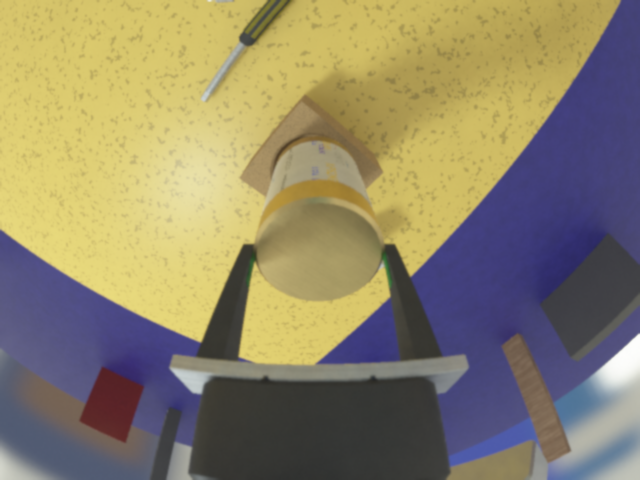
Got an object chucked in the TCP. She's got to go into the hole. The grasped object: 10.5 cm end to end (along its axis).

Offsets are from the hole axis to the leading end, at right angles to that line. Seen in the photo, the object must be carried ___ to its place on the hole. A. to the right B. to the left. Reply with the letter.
B
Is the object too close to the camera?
Yes.
